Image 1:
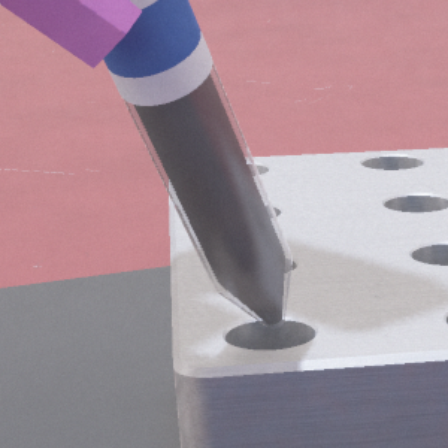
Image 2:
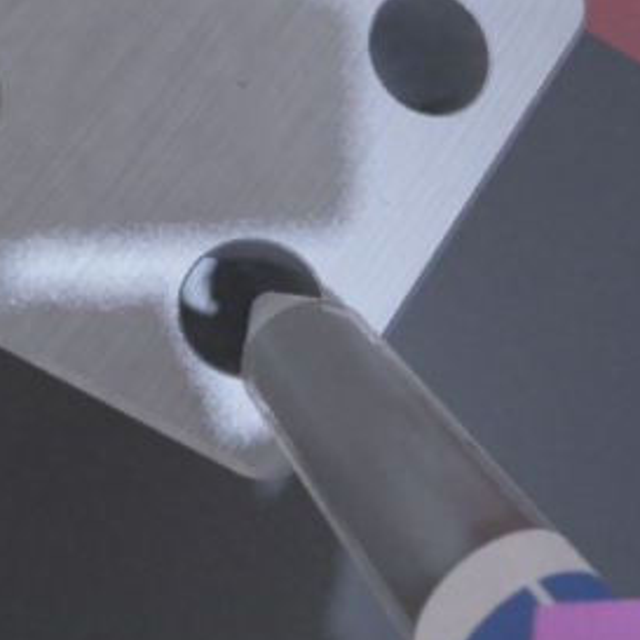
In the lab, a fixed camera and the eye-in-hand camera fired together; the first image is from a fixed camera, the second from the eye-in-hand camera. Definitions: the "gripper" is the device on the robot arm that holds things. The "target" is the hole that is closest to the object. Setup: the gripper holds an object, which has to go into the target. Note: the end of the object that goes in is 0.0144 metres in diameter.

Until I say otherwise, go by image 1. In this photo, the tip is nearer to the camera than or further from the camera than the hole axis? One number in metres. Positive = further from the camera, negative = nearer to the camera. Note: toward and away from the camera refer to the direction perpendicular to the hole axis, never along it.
-0.0006

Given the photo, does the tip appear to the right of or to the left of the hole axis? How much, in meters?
0.0009 m right

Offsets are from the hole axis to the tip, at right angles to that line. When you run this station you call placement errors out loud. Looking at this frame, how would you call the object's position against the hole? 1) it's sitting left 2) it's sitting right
2

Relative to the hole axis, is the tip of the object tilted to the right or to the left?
Right

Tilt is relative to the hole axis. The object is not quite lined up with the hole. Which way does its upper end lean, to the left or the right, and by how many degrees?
To the left, 15.1°

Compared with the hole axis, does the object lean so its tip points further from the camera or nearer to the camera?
Further

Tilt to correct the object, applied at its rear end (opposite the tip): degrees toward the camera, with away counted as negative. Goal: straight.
-23.6°
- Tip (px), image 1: (275, 321)
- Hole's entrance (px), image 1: (270, 332)
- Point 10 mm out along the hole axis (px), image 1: (267, 278)
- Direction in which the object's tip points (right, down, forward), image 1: [0.20, 0.62, 0.76]
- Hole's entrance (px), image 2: (255, 309)
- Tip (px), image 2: (268, 306)
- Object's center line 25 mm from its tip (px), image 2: (356, 420)
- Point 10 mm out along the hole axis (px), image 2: (272, 310)
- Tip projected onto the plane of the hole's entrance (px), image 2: (264, 305)
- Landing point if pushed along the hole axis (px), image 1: (276, 333)

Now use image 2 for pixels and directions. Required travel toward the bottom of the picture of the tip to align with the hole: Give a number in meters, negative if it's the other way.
0.0004

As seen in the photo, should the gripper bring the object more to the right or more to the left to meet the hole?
It should bring it more to the left.

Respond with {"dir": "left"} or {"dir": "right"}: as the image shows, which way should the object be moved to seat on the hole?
{"dir": "left"}
